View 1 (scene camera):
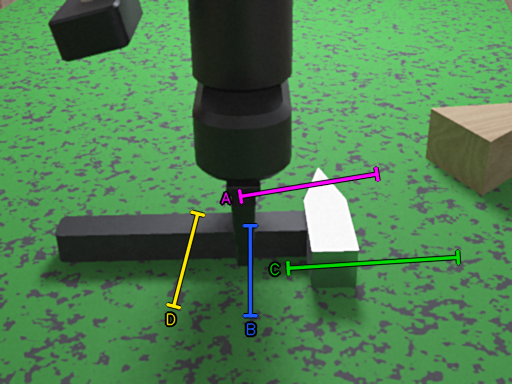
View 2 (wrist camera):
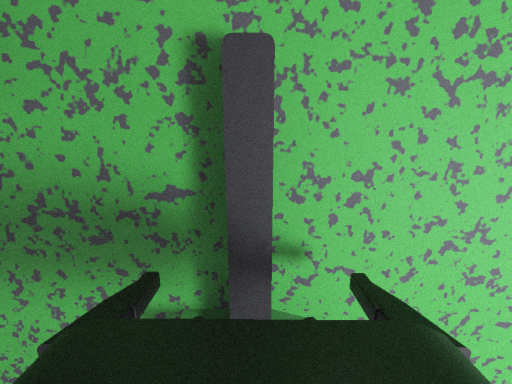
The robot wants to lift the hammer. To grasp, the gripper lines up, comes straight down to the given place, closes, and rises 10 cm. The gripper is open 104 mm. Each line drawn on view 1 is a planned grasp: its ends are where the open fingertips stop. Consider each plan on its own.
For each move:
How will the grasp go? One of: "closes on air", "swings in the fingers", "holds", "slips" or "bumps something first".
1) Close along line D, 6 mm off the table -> swings in the fingers
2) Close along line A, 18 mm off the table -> swings in the fingers
